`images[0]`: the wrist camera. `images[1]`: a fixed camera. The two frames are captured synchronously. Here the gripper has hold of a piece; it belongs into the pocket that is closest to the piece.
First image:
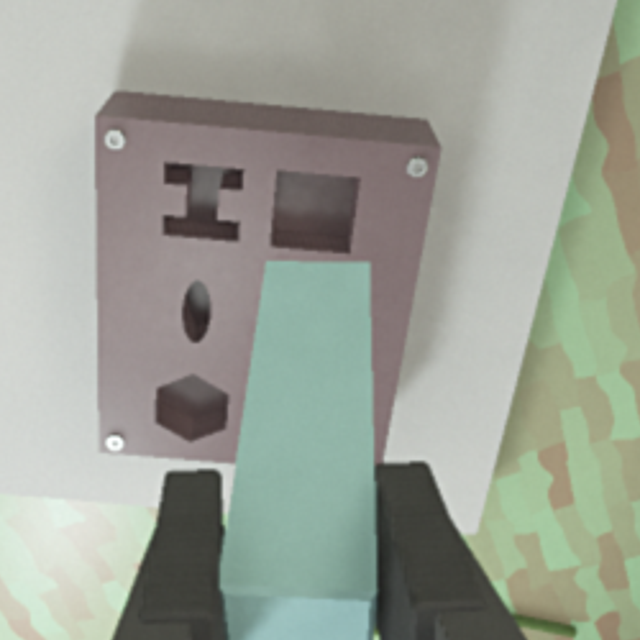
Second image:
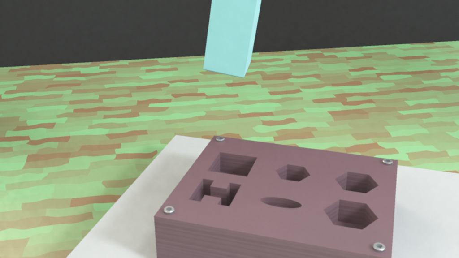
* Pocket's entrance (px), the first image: (314, 213)
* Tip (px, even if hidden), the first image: (317, 300)
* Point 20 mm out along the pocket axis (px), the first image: (315, 242)
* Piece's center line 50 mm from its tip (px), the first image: (306, 484)
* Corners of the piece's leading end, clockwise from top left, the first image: (271, 262), (364, 264), (361, 336), (274, 334)
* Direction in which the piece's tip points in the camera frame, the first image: [0.08, -0.60, 0.80]
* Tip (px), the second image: (227, 66)
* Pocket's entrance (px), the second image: (232, 163)
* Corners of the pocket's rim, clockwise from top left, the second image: (219, 152), (257, 157), (246, 176), (207, 170)
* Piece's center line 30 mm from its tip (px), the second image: (235, 10)
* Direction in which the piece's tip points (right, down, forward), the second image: [-0.14, 0.85, 0.50]
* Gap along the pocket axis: 56 mm
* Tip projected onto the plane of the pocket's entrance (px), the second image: (227, 163)
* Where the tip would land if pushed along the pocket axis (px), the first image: (312, 203)
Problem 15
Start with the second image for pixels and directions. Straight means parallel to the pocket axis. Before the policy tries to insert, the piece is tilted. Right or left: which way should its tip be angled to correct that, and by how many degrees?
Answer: Right, 8 degrees
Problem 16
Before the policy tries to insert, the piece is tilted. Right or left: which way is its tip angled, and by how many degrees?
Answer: Left, 8 degrees
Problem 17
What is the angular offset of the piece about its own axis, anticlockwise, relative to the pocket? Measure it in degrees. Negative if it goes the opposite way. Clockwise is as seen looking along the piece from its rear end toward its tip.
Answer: 6
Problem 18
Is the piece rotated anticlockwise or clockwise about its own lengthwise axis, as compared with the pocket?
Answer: Anticlockwise
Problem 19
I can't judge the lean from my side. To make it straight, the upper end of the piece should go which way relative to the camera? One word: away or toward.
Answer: away
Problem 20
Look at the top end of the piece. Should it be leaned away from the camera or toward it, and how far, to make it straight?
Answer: Away from the camera, 5 degrees
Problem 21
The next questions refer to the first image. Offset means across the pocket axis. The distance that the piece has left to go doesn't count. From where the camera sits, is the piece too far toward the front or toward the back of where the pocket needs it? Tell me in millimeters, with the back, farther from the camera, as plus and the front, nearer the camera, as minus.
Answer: -3 mm
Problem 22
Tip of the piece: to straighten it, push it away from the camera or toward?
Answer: Away
